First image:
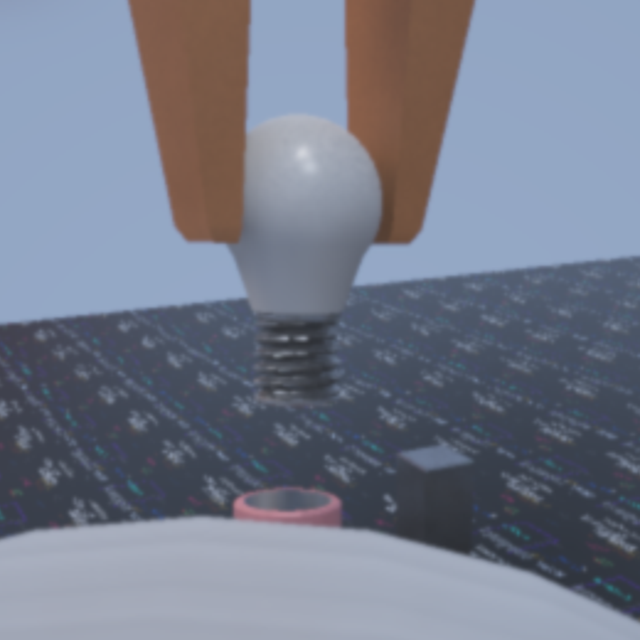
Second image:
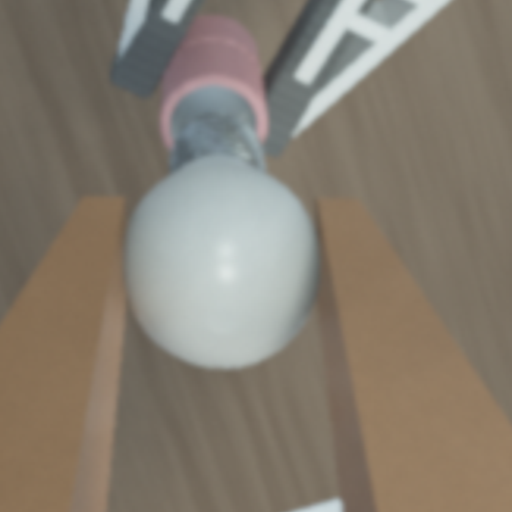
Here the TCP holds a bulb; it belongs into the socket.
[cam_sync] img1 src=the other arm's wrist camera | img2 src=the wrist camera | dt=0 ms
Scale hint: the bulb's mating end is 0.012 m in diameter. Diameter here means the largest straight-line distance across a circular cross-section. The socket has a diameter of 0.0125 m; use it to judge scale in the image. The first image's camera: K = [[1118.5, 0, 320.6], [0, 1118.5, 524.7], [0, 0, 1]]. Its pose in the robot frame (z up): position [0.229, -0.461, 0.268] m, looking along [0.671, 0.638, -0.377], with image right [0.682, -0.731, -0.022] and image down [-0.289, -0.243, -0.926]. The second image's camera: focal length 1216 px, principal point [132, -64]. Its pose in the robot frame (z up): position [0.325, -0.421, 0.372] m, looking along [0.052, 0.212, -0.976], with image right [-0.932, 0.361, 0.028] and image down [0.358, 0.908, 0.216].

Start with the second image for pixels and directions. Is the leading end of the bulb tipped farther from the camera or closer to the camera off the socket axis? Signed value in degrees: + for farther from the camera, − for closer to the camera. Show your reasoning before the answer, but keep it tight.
Leading end at [216, 152]
30 mm back along its center line: [221, 286]
If it were straight, that would be at [223, 290]
The difference has a component of 3.2 px closer to the camera
At about 8.19 px/mm, that's 3.2 / 8.19 = 0.4 mm
Its tail end leans asin(0.4 / 30) = 1° that way, so its leading end points farther from the camera
=> 1

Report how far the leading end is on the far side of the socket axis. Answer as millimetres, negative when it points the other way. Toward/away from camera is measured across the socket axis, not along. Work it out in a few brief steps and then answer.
The second image: leading end at [216, 152], socket at [213, 125]
The first image: leading end at [297, 400], socket at [287, 500]
Let g be the gap along the axis, d the offset away from the second image's camera, and s the offset to the right in the second image
s ≈ 0.3 mm
In the second image it looks 3.5 mm out along the axis: 0.45 g + 0.89 d = 3.5
In the first image it looks 13.4 mm out along the axis: 0.97 g + 0.21 d - 0.11 s = 13.4
Solving: g = 14.6 mm, d = -3.4 mm
=> -3.4
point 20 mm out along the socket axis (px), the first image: [286, 357]
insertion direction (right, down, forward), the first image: [0.00, 0.96, 0.26]
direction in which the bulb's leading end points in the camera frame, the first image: [-0.01, 0.96, 0.27]
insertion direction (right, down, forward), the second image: [0.04, -0.31, 0.95]
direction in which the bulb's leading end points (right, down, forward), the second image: [0.05, -0.30, 0.95]
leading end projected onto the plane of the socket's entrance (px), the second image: [214, 102]
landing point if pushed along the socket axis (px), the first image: [297, 506]

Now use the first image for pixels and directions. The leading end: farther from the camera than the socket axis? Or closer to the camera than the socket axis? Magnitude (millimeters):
closer, 3.3 mm

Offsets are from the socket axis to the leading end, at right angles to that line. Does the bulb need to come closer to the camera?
No.
